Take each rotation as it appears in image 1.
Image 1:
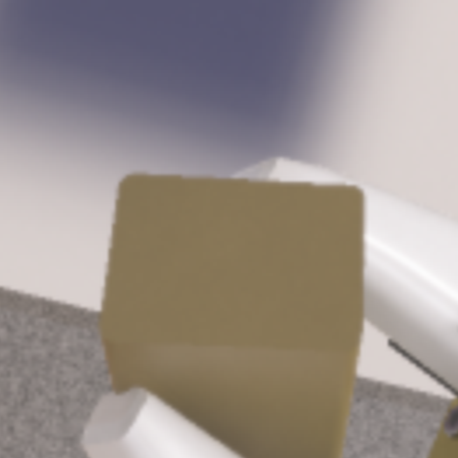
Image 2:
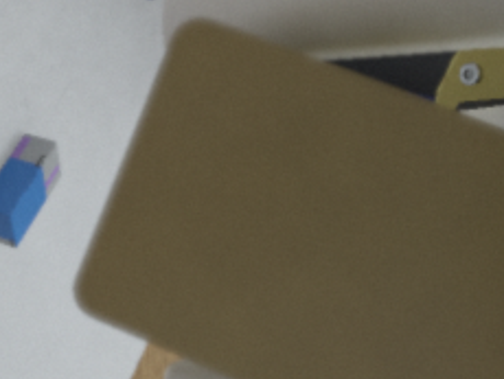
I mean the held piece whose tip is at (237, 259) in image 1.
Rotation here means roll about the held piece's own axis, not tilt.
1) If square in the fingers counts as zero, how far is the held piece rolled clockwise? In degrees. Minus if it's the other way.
-22
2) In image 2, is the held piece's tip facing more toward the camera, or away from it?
away
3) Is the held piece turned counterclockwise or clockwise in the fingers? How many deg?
counterclockwise, 22°
